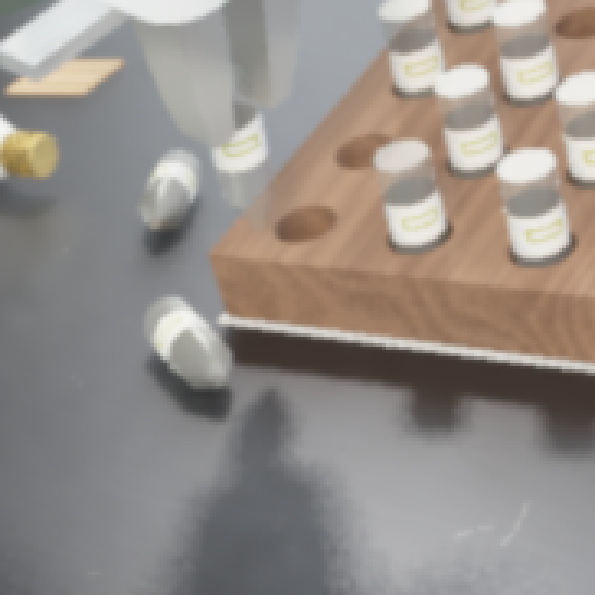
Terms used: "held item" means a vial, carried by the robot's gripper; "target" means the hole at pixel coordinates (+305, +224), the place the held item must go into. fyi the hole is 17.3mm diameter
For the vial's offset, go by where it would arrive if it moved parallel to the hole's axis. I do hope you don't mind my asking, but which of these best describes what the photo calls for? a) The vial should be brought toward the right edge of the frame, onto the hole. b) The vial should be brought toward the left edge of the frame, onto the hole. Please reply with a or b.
a
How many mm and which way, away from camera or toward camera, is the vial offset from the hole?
10.3 mm toward the camera.
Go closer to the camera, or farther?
Farther.
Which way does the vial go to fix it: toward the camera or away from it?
Away from the camera, 10.3 mm.
